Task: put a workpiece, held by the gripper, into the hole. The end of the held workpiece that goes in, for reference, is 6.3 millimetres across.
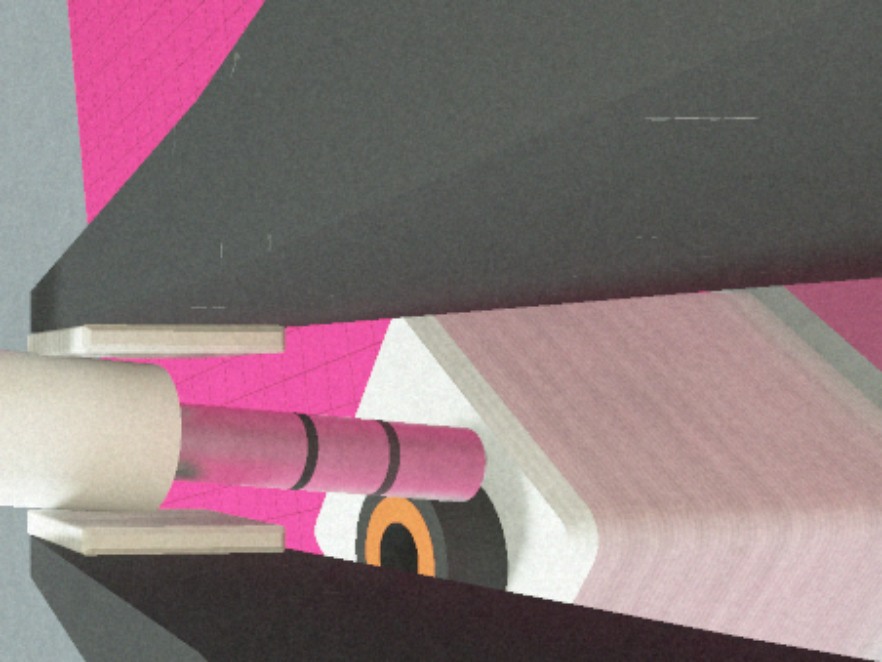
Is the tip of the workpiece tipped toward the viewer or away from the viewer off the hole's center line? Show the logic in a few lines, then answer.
If it were straight, the workpiece would be seen about 57° from end-on
It's seen about 54° from end-on
Its back end leans 57 - 54 = 3° toward the viewer, so its tip points away from the viewer
Answer: away
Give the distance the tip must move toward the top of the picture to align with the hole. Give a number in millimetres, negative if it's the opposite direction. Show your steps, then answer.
Tip at [471, 465], hole at [399, 558]
Gap along the axis ≈ 3.4 mm
Pushed straight in, it lands at [507, 463]
Its miss has a component of 88.9 px toward the top of the picture
Scale that way ≈ 11.02 px/mm
Offset = 88.9 / 11.02 = 8.1 mm
Answer: -8.1
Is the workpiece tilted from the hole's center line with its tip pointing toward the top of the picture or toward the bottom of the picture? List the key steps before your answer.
Tip at [471, 465]
30 mm back along its center line: [147, 439]
If it were straight, that would be at [140, 480]
The difference has a component of 39.6 px toward the top of the picture
At about 12.4 px/mm, that's 39.6 / 12.4 = 3.2 mm
Its back end leans asin(3.2 / 30) = 6° that way, so its tip points toward the bottom of the picture
Answer: down
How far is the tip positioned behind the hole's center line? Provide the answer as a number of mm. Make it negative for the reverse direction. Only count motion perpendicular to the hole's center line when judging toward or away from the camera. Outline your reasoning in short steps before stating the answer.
Tip at [471, 465], hole at [399, 558]
Gap along the axis ≈ 3.4 mm
Pushed straight in, it lands at [507, 463]
Its miss has a component of 115.4 px toward the viewer
Scale that way ≈ 6.2 px/mm
Offset = 115.4 / 6.2 = 18.6 mm
Answer: -18.6
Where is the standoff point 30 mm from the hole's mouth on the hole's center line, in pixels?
[106, 575]
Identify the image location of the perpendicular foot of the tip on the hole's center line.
[367, 560]
